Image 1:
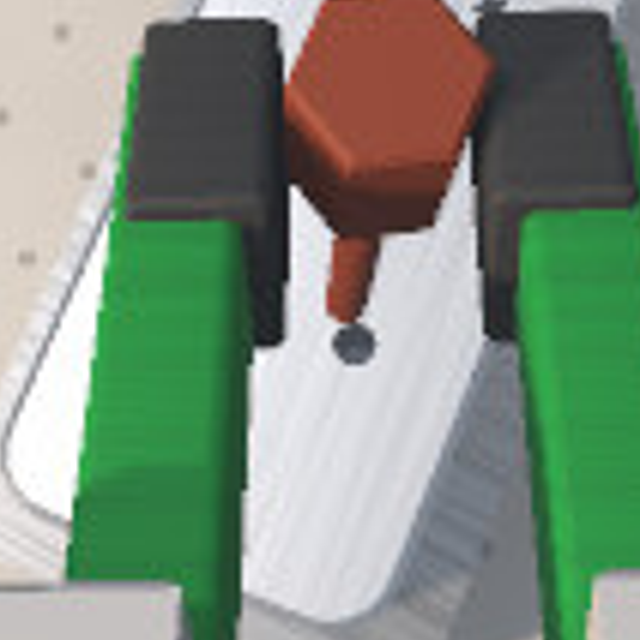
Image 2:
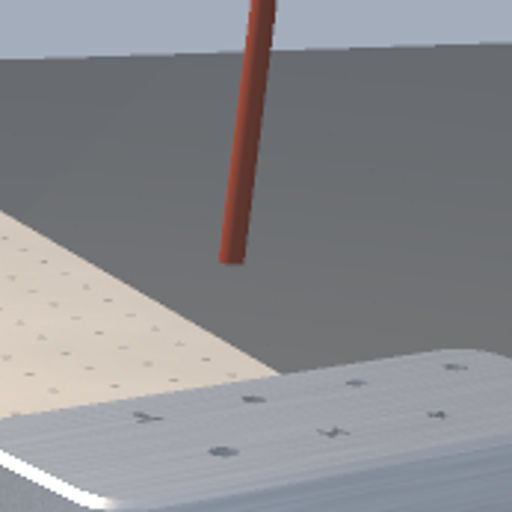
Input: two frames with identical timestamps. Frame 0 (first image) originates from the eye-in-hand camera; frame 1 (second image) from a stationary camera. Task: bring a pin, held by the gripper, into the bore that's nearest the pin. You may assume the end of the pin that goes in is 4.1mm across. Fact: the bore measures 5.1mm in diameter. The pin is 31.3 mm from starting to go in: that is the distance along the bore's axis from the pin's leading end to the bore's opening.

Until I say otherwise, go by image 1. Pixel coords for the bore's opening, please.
(354, 344)
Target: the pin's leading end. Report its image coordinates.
(345, 303)
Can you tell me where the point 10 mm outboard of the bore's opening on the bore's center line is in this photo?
(352, 332)
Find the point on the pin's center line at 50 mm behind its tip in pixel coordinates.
(373, 162)
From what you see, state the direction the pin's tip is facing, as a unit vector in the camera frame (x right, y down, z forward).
[-0.06, 0.24, 0.97]
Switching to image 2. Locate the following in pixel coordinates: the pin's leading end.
(231, 262)
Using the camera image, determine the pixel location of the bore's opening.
(223, 451)
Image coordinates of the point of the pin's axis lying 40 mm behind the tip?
(262, 14)
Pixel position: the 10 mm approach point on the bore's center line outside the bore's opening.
(226, 391)
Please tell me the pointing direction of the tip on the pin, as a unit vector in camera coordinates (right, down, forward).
[-0.12, 0.98, 0.18]
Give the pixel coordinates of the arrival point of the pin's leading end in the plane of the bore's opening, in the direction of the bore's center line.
(223, 451)
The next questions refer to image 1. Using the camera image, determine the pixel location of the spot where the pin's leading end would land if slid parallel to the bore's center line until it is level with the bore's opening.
(354, 344)
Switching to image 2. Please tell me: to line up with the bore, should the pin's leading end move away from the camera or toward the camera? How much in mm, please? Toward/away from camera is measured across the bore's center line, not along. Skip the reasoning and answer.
0 mm
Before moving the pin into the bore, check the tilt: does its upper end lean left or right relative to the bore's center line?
Right
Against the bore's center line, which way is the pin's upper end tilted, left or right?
Right
